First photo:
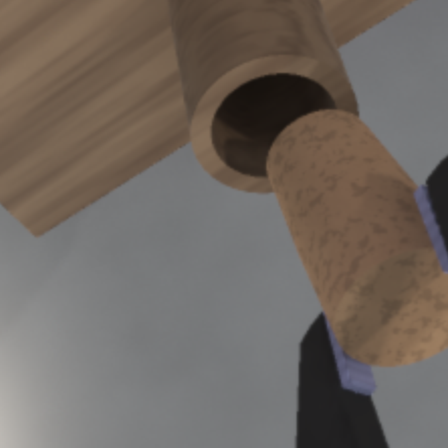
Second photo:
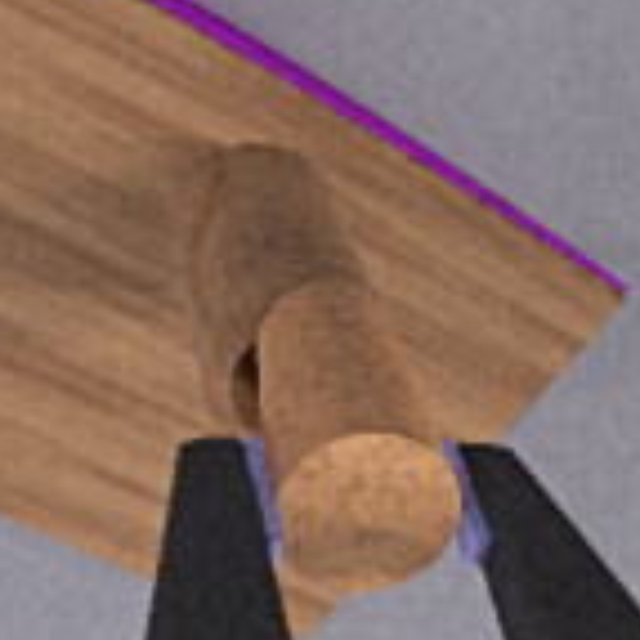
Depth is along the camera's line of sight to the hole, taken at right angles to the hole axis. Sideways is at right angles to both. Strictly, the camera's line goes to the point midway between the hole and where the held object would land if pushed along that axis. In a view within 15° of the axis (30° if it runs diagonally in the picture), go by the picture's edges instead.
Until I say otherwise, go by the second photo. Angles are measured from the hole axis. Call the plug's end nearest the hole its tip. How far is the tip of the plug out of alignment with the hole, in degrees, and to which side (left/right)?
2.4 degrees, right
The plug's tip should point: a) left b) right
a
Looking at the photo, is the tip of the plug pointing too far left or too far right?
It's pointing too far right.
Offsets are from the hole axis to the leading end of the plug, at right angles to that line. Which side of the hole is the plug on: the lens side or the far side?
the lens side
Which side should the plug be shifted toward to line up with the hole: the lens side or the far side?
the far side
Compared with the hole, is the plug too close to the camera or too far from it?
Too close
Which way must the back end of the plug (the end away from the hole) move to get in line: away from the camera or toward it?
Away from the camera
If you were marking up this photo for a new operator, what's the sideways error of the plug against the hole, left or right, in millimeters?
Right, 3.9 mm
